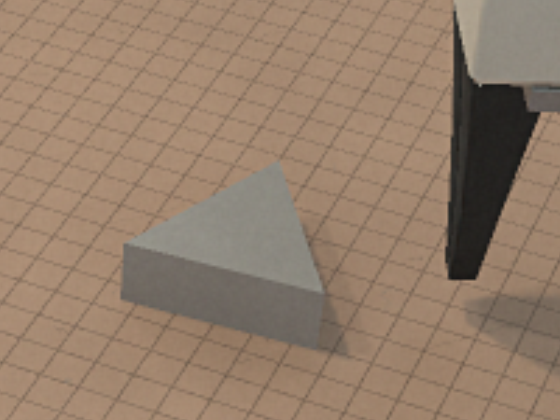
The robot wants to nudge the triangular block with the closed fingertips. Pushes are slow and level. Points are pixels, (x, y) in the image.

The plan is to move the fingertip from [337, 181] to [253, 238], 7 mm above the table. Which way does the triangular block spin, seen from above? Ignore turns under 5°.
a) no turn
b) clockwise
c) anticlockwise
c
